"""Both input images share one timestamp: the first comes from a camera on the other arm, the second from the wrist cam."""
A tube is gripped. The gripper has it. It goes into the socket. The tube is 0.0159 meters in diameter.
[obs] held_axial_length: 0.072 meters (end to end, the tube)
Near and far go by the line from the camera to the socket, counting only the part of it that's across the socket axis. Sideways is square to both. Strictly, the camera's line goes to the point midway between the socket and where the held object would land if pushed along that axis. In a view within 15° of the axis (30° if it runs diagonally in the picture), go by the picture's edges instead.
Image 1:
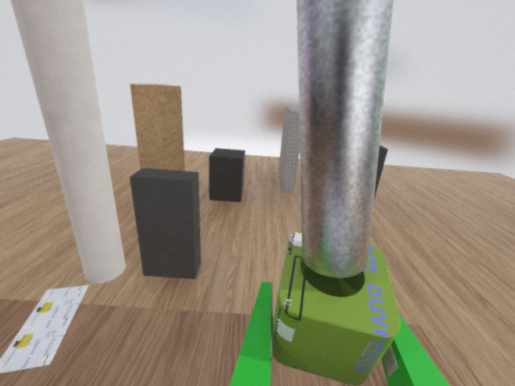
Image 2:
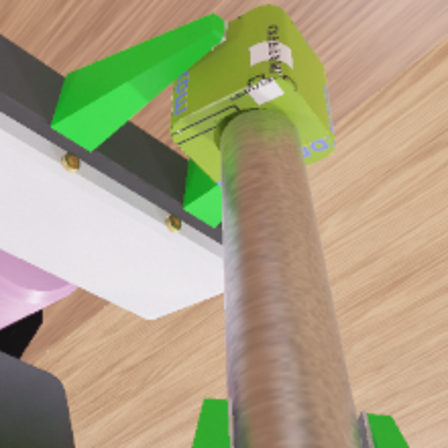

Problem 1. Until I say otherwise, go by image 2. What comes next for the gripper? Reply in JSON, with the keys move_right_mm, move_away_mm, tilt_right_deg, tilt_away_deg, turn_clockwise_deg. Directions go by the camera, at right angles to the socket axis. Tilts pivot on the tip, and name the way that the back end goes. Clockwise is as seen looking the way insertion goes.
{"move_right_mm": -1.4, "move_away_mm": 1.0, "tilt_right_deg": -2, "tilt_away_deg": 13, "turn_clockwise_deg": 0}
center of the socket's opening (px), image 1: [331, 268]
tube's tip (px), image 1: [333, 255]
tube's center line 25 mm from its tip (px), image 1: [337, 160]
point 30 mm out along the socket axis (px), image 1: [365, 162]
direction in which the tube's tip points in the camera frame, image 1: [0.08, 0.92, 0.38]
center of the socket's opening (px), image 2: [252, 136]
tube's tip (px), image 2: [259, 143]
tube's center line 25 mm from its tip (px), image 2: [269, 225]
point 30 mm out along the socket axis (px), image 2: [256, 261]
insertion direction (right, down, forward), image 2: [0.06, -0.77, 0.63]
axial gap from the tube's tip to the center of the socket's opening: 2.9 mm
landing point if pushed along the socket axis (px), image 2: [259, 133]
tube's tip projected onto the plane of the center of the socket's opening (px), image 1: [331, 263]
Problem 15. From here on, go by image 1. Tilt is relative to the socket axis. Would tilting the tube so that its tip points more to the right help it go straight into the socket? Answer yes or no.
no
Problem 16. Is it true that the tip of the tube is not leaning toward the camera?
No
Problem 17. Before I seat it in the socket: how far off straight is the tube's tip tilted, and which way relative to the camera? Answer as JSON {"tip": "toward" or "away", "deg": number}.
{"tip": "toward", "deg": 6}
